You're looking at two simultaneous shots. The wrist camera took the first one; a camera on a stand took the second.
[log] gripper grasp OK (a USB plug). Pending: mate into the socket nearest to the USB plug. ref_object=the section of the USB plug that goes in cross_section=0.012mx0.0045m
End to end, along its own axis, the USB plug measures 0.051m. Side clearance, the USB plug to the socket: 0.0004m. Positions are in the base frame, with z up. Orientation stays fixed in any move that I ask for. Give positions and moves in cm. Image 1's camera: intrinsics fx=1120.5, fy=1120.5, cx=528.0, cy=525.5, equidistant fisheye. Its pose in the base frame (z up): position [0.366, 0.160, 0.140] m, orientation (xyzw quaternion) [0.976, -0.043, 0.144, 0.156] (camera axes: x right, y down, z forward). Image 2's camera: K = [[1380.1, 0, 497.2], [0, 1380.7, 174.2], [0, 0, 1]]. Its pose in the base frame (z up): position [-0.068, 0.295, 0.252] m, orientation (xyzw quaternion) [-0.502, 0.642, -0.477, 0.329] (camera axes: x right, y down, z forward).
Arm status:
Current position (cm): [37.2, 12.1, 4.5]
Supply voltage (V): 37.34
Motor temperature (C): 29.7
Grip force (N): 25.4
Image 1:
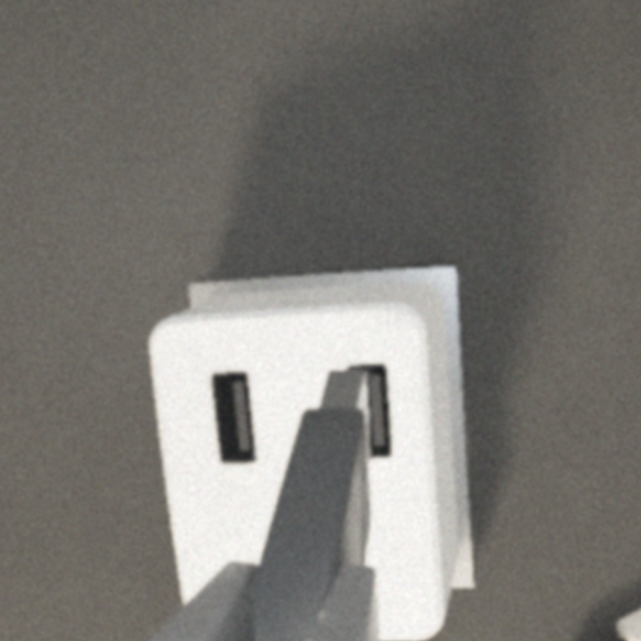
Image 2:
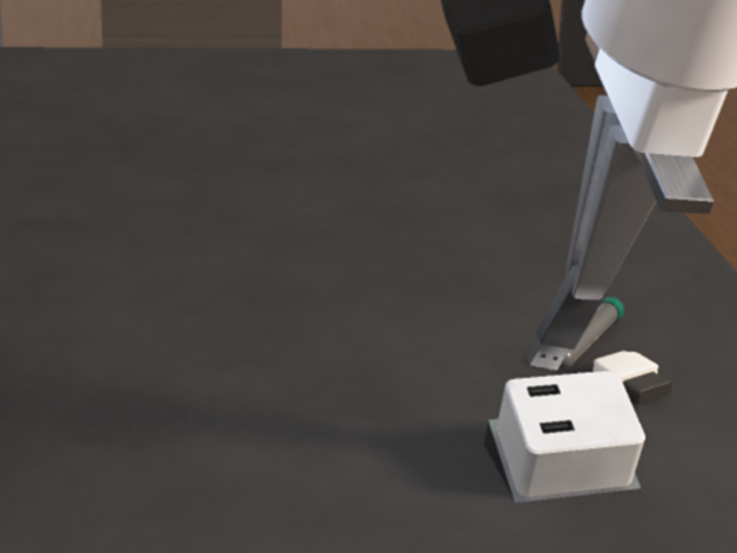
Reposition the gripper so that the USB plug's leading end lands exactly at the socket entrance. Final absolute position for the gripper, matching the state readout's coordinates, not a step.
[37.7, 11.8, 3.1]
